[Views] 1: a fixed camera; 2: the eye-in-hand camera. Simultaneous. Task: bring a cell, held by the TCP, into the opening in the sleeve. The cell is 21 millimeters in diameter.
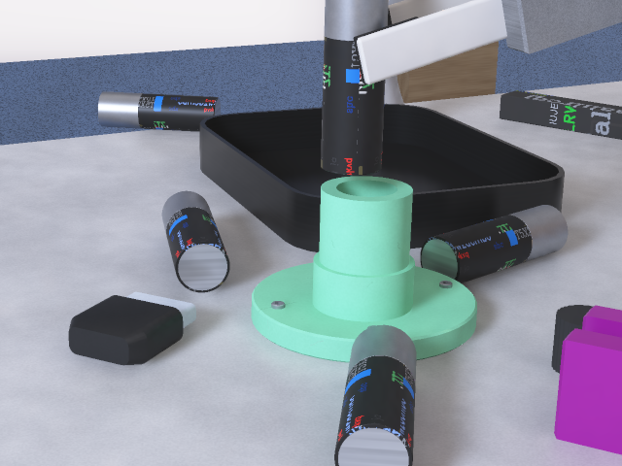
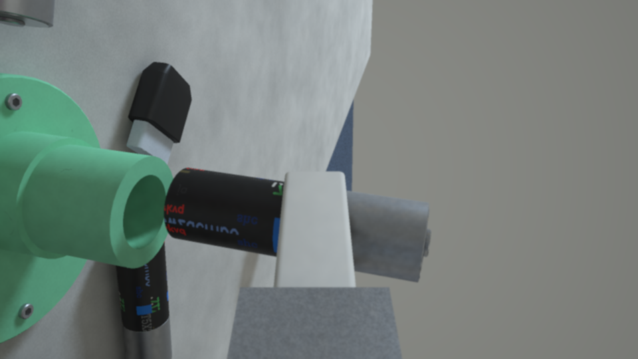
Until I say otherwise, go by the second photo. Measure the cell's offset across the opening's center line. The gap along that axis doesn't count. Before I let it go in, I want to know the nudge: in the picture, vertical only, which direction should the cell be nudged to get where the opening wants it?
Down
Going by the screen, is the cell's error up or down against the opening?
The error is up on the screen.
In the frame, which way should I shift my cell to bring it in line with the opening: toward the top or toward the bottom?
bottom
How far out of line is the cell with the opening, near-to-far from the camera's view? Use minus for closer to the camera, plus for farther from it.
+4.8 mm
